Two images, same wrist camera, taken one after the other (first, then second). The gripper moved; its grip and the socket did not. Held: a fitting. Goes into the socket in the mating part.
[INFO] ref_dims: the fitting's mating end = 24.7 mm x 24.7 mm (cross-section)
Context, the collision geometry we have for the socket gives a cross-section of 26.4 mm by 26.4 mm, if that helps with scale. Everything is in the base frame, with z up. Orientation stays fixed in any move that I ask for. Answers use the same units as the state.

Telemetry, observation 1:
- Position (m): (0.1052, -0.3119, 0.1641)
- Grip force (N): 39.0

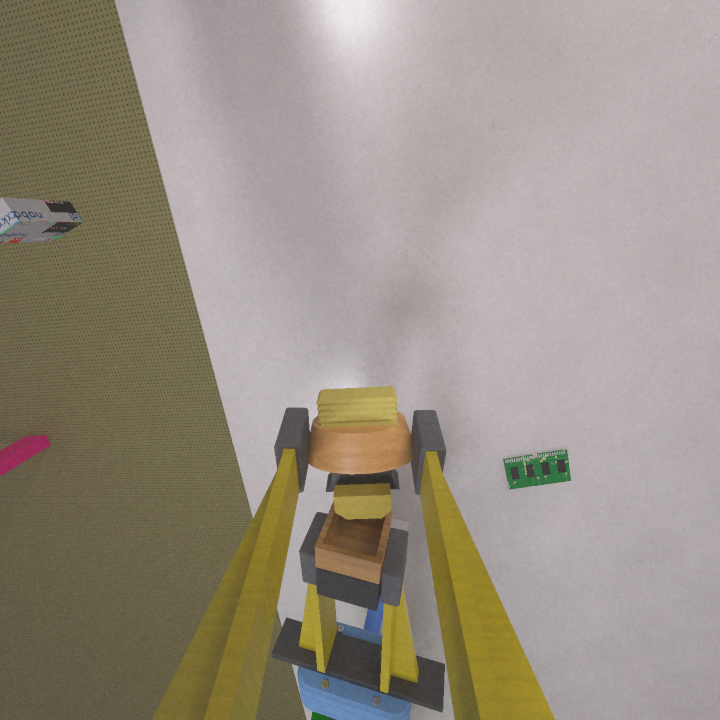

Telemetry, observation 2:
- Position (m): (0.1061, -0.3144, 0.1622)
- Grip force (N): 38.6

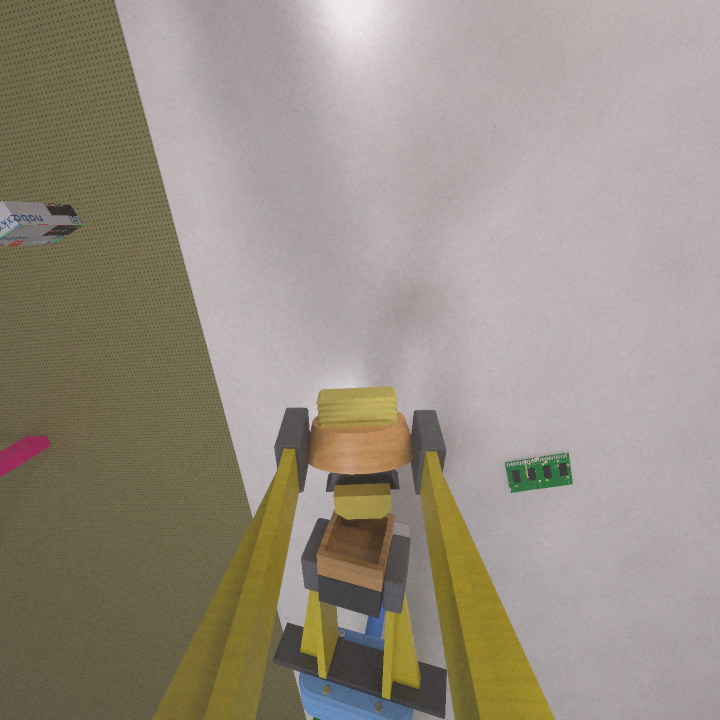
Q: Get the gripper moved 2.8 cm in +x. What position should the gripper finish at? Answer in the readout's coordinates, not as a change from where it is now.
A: (0.1341, -0.3144, 0.1622)
